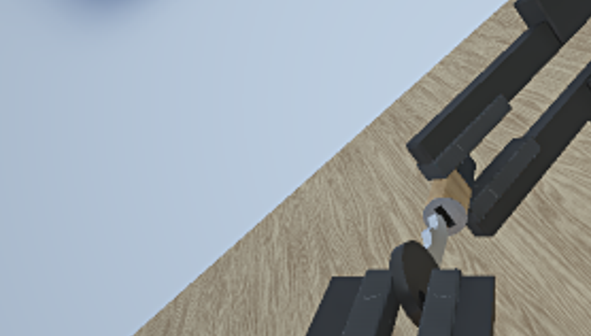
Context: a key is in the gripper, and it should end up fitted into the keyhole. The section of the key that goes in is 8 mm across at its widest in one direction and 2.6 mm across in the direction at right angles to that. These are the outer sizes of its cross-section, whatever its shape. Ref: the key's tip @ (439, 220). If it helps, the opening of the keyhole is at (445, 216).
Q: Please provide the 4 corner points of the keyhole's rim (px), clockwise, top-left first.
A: (433, 209), (441, 204), (456, 224), (448, 228)
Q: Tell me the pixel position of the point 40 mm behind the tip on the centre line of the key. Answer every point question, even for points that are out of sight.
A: (416, 300)
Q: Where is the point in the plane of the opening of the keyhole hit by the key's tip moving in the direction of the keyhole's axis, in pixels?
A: (443, 205)
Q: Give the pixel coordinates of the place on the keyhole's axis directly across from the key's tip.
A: (441, 232)
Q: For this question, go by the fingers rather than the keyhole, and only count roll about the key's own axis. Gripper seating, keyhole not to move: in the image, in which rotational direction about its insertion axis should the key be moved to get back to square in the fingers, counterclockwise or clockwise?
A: Clockwise
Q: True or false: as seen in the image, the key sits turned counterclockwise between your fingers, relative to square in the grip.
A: True
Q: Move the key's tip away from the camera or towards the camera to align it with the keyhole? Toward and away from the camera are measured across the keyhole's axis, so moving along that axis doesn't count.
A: away
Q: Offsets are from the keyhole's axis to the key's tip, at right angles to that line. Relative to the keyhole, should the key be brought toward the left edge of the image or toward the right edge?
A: It should be brought toward the right edge.
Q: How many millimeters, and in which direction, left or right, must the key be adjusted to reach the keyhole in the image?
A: 1.5 mm, right
